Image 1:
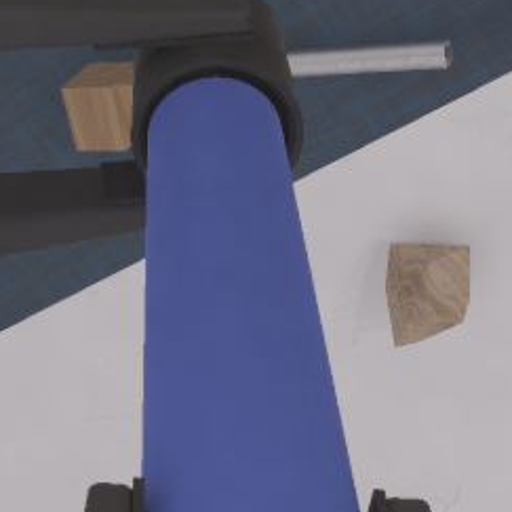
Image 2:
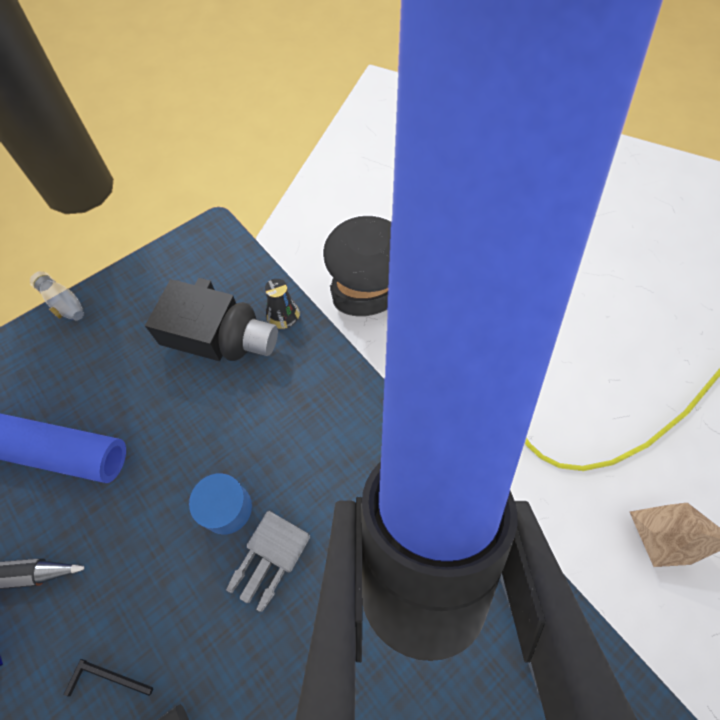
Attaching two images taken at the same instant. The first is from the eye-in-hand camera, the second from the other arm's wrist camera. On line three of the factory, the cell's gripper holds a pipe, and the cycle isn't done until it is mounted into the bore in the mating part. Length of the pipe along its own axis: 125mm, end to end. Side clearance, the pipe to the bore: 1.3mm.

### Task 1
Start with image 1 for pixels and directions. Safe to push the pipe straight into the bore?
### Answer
Yes. It's lined up and straight, so guide it straight in.
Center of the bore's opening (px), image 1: (217, 137)
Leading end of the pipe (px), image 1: (214, 137)
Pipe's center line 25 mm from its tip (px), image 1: (220, 204)
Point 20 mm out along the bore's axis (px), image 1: (222, 189)
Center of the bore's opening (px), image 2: (438, 502)
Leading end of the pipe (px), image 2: (439, 504)
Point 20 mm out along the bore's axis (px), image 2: (448, 444)
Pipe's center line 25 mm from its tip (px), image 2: (452, 428)
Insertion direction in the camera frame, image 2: [0.00, 0.77, 0.64]
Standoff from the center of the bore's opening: 0.2 mm
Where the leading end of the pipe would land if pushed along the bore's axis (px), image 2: (439, 504)
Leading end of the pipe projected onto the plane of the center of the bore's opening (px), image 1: (214, 137)
